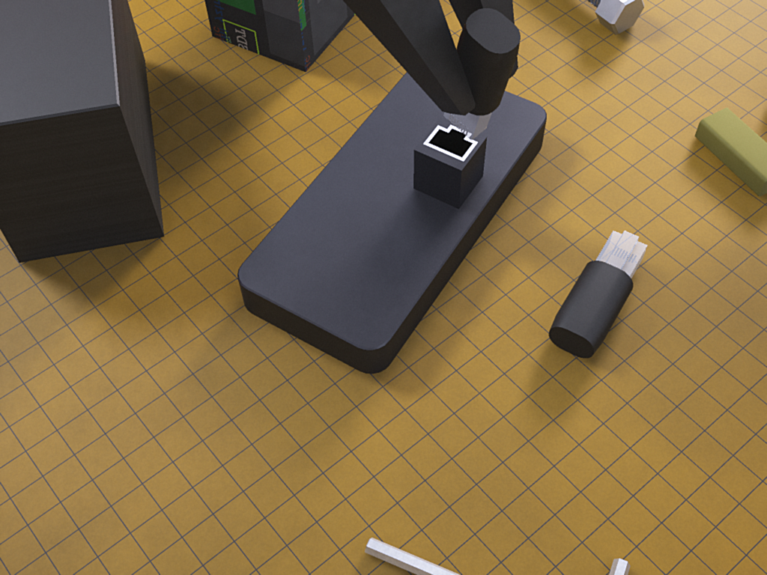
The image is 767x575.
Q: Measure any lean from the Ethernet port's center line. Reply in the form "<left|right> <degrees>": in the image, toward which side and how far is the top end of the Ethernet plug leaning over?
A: right 7

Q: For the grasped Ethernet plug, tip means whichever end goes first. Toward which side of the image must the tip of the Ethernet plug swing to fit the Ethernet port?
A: Right

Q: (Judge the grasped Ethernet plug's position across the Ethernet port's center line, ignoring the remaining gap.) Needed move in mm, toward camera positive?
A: -1.9 mm

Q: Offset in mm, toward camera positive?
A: 1.9 mm

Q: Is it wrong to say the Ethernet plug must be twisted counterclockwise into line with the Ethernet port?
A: No

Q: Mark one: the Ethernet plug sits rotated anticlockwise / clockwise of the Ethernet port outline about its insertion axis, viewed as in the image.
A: clockwise

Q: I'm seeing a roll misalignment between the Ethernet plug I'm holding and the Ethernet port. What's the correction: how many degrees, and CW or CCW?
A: 13° CCW

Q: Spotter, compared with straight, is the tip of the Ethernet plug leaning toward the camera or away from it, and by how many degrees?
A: Away from the camera, 11°

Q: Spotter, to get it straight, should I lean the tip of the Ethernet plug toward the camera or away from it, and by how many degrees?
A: Toward the camera, 11°

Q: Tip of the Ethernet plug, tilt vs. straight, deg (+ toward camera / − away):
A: -11°

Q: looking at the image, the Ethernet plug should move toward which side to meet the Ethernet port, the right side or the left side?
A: the left side

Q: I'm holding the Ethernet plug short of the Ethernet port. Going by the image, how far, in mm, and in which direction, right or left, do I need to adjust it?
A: 3.9 mm, left

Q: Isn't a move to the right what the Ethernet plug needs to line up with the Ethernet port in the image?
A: No
